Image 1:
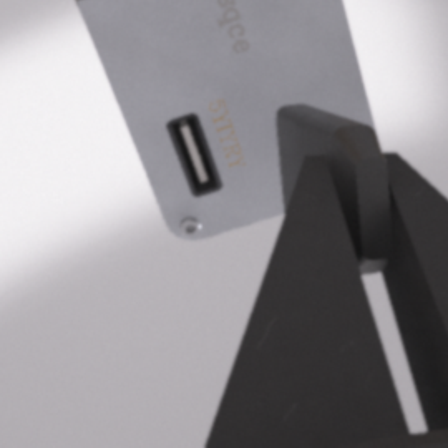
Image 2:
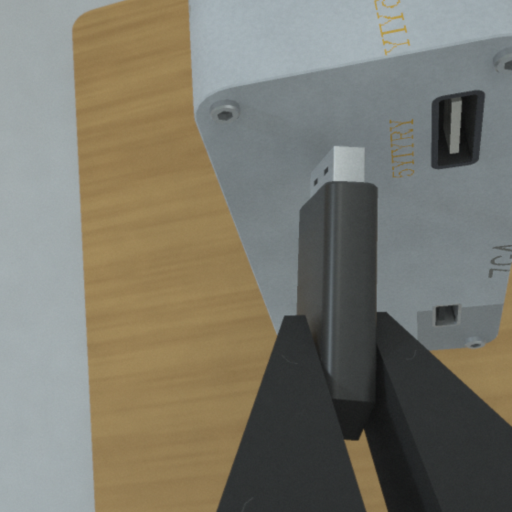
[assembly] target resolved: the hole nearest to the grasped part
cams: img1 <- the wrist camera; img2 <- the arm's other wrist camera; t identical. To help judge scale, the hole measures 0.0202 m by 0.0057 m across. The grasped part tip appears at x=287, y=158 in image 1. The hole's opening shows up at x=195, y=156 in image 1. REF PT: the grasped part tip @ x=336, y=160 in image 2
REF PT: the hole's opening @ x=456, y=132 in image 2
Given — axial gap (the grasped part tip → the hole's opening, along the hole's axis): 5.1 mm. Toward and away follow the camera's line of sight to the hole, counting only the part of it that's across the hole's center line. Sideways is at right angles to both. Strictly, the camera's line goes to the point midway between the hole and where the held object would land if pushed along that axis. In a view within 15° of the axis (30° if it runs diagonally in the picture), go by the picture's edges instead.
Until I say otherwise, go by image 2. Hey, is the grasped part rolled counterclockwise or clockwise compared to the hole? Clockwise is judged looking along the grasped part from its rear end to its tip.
Clockwise

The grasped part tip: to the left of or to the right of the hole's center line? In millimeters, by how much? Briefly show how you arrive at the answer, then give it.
Tip at x=336, y=160, hole at x=456, y=132
Gap along the axis ≈ 5.1 mm
Pushed straight in, it lands at x=332, y=135
Its miss has a component of 122.1 px left
Scale that way ≈ 6.33 px/mm
Offset = 122.1 / 6.33 = 19.3 mm
Answer: Left, 19.3 mm

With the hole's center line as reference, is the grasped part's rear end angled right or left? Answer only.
Left

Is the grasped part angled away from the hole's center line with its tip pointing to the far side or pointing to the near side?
Near side
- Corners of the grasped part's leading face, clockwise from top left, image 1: x=273, y=117, x=294, y=115, x=302, y=199, x=280, y=201
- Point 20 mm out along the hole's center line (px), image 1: x=208, y=205
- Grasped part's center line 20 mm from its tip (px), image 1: x=319, y=177
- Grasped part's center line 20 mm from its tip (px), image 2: x=333, y=277
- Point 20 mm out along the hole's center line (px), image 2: x=482, y=235
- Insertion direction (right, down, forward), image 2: [0.05, -0.85, 0.52]
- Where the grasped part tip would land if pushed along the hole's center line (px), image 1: x=282, y=147
